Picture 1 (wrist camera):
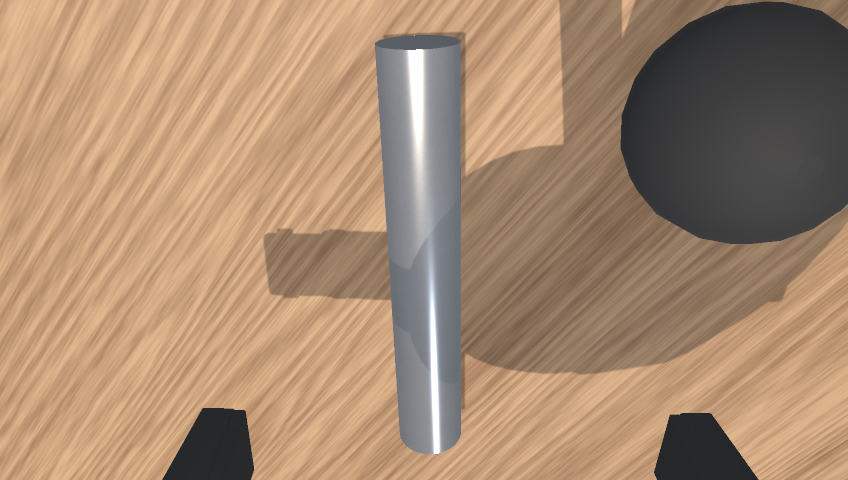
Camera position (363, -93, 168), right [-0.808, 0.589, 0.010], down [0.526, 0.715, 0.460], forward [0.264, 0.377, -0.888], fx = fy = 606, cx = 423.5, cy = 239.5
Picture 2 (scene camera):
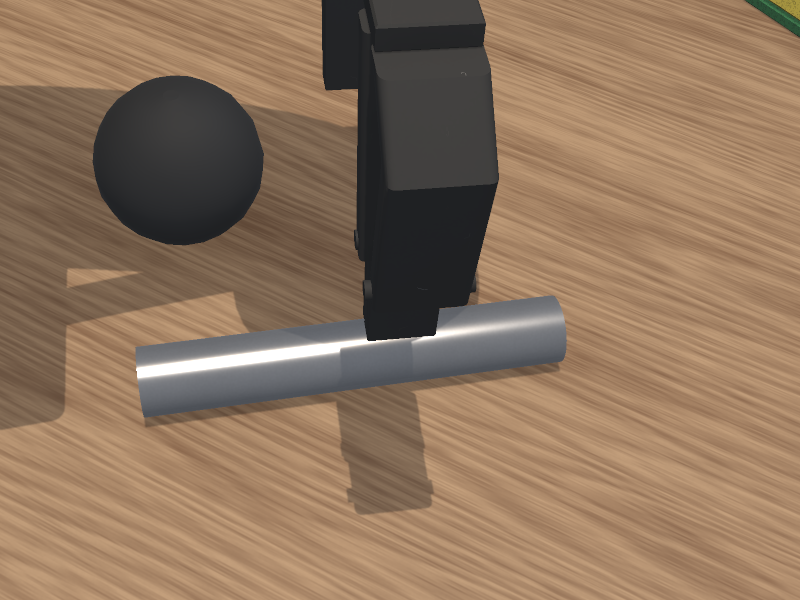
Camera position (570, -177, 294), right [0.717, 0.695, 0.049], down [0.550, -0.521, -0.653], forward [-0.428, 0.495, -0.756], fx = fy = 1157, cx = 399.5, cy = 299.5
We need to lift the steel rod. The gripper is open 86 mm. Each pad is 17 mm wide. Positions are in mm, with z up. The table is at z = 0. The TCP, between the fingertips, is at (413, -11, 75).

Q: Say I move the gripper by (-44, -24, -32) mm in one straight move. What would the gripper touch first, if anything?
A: The ball
